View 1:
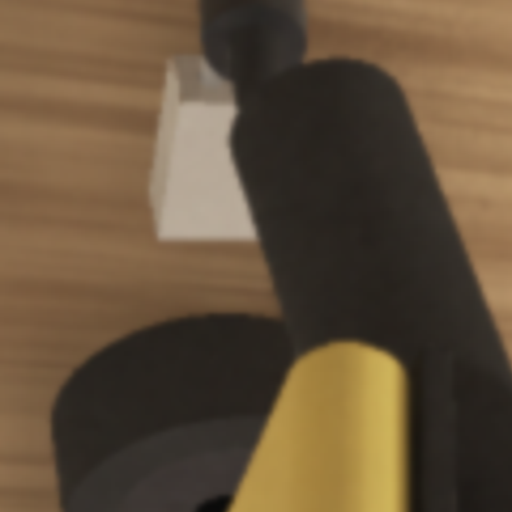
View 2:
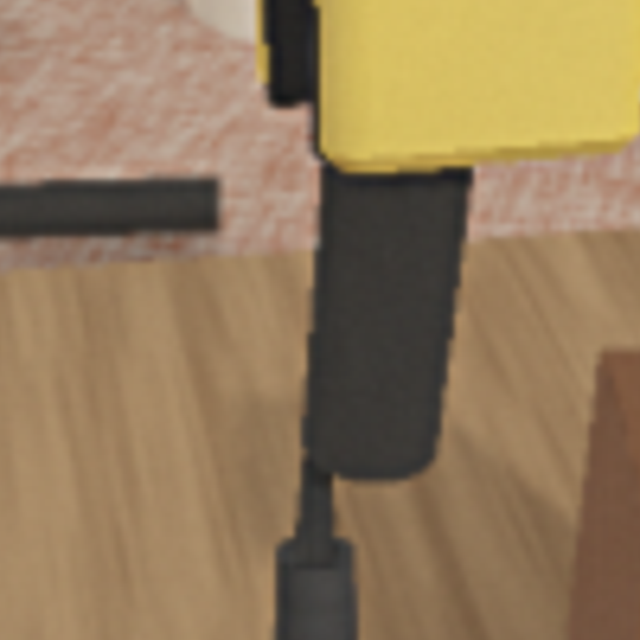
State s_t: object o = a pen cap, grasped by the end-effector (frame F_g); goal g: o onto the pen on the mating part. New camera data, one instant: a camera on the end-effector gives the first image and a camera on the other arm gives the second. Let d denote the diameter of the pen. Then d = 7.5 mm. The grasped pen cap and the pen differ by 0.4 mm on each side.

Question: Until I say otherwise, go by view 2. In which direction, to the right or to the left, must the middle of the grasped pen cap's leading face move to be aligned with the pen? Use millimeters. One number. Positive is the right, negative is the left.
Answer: -4.3
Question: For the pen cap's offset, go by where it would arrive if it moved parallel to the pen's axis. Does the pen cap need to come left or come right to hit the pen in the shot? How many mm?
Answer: Left, 4.3 mm
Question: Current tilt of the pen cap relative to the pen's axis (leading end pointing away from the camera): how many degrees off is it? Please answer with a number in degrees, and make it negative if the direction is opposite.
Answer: +11
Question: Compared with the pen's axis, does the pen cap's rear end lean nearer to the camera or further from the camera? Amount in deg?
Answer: 11° nearer
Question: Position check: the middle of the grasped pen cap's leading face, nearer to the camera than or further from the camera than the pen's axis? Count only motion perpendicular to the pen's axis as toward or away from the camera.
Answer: nearer
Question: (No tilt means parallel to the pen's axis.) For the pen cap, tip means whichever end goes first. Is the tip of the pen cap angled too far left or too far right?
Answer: Too far left
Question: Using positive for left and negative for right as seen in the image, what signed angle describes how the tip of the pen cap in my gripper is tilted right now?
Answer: 4°
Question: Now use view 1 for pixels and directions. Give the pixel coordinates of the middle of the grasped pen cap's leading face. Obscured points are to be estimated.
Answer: [317, 125]
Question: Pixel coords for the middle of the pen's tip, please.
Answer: [259, 140]
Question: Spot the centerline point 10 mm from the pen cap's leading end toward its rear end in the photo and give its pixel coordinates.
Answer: [361, 246]
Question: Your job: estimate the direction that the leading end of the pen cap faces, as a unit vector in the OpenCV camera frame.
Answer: [-0.28, -0.83, 0.49]
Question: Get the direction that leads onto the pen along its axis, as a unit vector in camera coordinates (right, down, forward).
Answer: [-0.08, -0.84, 0.54]
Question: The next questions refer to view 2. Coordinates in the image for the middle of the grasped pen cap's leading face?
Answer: [369, 445]
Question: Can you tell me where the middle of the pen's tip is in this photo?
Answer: [315, 458]
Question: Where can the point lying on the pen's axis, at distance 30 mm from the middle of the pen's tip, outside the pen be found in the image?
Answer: [316, 94]
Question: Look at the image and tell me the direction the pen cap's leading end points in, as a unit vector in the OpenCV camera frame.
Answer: [-0.05, 0.75, 0.66]
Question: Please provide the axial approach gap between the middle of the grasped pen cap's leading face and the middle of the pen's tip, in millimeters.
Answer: 2.0
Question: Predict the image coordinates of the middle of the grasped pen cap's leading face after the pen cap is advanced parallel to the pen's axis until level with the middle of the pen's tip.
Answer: [369, 467]
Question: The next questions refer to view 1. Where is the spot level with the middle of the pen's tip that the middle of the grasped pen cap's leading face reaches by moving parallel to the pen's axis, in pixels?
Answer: [316, 102]
